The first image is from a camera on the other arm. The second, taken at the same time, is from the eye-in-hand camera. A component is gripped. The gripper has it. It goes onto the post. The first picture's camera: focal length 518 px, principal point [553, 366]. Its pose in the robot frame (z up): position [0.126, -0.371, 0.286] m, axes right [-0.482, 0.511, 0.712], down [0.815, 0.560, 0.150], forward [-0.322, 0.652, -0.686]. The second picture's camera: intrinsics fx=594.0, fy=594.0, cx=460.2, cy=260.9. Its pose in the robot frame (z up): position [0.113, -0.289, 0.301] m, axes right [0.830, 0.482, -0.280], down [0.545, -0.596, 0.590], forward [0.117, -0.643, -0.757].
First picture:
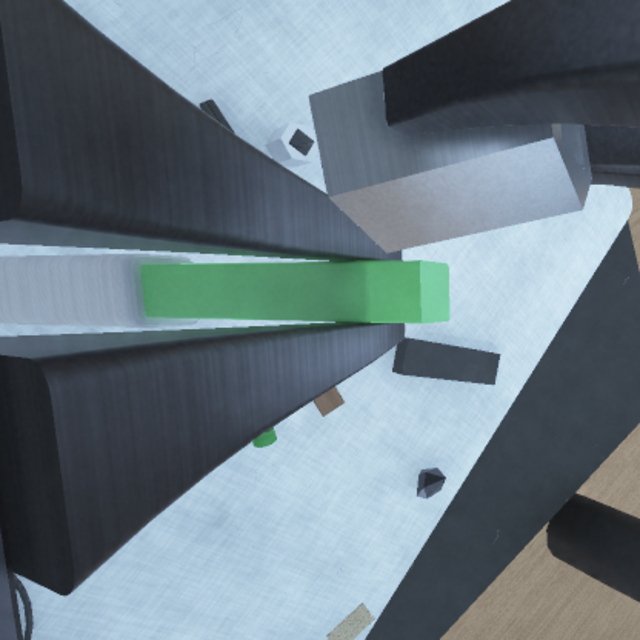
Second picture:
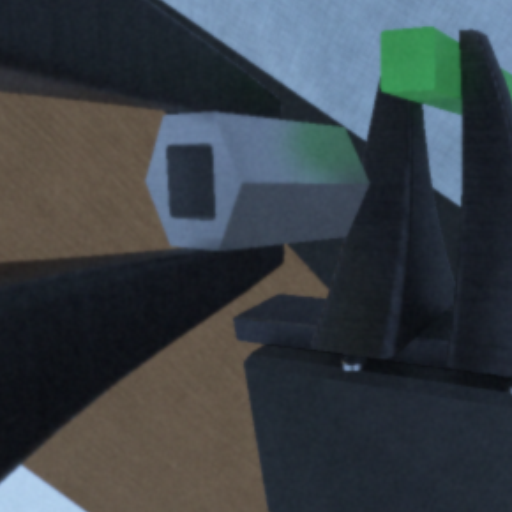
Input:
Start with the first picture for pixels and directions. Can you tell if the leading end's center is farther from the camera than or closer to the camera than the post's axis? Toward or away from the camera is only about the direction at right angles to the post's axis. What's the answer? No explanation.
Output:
closer

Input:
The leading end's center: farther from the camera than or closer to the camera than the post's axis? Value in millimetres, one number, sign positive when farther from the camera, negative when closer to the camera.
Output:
-17

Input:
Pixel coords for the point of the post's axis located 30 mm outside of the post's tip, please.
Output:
[625, 293]

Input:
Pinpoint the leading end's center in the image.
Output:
[368, 167]

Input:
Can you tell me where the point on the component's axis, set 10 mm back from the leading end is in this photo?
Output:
[443, 146]

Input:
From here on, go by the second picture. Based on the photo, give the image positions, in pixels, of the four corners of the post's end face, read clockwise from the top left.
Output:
[380, 30], [435, 25], [435, 89], [380, 92]

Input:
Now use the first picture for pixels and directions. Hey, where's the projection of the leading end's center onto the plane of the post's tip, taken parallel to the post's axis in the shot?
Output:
[355, 168]

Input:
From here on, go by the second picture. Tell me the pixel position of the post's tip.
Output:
[407, 59]

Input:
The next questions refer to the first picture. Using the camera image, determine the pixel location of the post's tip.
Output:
[435, 292]

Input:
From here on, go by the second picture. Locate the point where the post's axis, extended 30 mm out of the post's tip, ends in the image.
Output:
[284, 6]

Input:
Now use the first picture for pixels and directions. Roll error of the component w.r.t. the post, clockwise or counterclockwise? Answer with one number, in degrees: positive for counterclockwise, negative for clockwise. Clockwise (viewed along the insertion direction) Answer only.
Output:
0

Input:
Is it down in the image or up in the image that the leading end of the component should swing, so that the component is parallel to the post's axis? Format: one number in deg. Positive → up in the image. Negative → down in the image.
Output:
10

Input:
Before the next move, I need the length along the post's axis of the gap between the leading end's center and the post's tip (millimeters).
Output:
2

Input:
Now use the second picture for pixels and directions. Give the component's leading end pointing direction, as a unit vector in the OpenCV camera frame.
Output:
[0.52, -0.11, 0.85]

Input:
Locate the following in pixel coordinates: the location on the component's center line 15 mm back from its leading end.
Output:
[250, 182]

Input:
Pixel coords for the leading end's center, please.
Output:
[323, 182]

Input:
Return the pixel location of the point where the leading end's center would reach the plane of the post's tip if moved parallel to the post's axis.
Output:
[330, 182]

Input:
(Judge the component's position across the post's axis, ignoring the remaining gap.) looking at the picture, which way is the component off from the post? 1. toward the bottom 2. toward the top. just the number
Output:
1

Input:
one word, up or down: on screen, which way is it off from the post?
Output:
down

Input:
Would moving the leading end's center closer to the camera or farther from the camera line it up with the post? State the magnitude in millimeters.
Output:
11 mm closer

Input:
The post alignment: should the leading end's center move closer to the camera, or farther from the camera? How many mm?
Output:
11 mm closer
